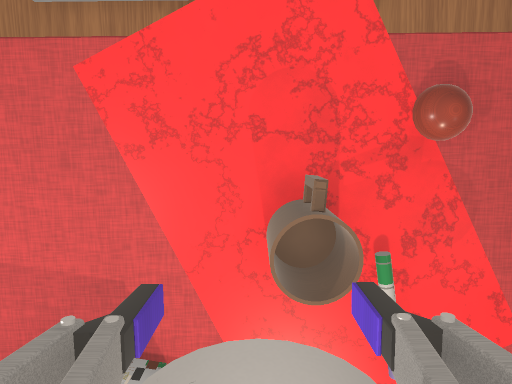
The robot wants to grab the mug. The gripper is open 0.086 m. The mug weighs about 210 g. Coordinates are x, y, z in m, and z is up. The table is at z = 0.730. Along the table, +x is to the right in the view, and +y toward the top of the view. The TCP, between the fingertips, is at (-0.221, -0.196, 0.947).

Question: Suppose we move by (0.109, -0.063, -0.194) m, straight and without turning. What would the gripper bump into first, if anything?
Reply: The mug
